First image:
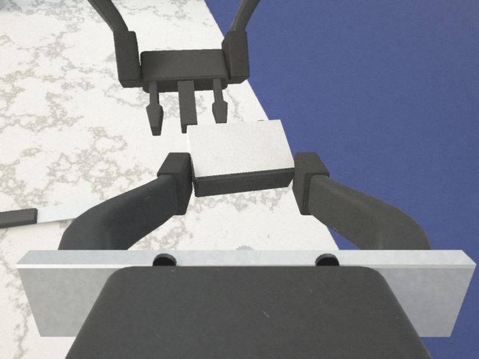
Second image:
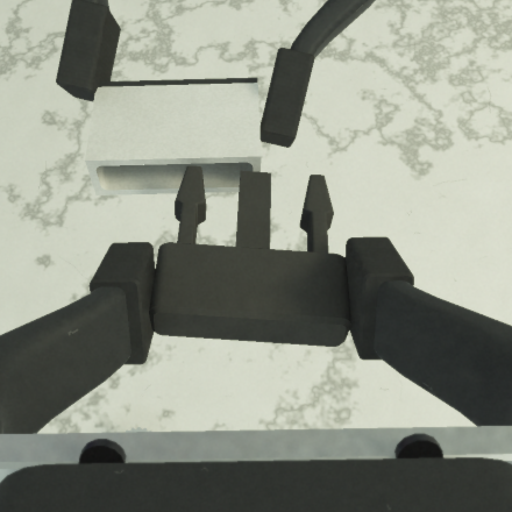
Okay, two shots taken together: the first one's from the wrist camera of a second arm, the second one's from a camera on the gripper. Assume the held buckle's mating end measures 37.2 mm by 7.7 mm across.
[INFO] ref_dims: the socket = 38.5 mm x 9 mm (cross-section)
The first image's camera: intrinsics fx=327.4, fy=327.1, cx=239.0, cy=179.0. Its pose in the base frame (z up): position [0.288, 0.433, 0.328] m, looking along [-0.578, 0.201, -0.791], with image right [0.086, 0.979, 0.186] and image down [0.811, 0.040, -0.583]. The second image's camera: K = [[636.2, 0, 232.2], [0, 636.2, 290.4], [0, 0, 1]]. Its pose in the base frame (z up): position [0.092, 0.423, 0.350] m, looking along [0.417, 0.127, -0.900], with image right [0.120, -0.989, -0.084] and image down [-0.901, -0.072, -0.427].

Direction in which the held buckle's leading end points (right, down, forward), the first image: [0.13, 0.91, -0.40]
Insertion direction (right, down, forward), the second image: [-0.01, -0.86, 0.52]

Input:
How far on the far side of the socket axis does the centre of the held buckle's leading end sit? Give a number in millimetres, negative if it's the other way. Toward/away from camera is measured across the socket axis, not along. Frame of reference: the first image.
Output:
-4.3

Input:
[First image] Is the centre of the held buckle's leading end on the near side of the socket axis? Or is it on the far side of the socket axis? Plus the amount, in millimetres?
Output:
Near side, 4.3 mm
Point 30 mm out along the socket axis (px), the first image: (221, 84)
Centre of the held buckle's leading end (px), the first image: (189, 129)
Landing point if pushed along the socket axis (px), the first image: (190, 133)
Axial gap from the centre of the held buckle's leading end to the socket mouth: 2.7 mm
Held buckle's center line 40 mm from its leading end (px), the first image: (183, 61)
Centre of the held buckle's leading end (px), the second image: (254, 181)
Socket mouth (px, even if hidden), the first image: (233, 131)
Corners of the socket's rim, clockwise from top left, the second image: (94, 166), (252, 162), (252, 186), (102, 190)

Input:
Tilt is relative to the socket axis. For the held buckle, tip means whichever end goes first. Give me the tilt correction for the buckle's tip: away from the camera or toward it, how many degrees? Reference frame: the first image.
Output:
Toward the camera, 4°

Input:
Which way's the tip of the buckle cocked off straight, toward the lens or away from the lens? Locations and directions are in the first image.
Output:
Away

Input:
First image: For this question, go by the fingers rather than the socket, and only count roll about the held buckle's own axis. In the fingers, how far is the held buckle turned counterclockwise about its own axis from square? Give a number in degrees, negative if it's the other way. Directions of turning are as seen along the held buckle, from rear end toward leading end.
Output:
-4
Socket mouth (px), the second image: (175, 176)

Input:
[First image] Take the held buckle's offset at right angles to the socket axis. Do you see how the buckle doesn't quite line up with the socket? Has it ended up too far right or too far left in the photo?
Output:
It's ended up too far left.

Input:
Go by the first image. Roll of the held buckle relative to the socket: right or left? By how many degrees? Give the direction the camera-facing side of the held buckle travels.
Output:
Left, 4 deg

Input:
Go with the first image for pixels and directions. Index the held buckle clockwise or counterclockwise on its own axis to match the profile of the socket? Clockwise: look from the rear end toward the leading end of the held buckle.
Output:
Counterclockwise
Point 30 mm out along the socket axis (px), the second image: (170, 278)

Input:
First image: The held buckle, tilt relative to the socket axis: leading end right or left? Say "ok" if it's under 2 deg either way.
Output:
Left

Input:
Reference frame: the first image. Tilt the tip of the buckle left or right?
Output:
Right
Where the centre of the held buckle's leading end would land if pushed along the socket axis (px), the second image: (254, 173)
